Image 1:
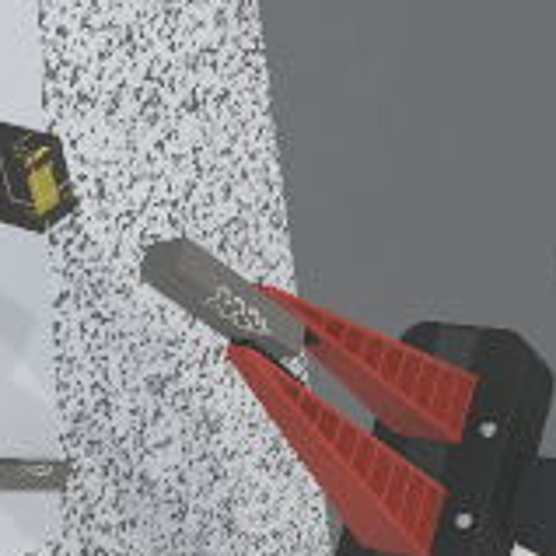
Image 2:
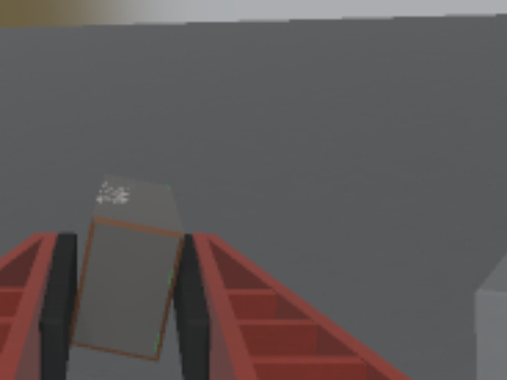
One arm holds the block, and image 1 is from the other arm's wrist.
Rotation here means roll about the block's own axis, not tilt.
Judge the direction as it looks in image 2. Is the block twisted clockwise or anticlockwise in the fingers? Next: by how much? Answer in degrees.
11° clockwise
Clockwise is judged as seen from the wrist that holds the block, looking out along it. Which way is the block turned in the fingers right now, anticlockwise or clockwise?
Clockwise
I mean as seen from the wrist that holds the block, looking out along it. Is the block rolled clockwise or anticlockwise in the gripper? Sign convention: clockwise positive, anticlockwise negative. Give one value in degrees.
11
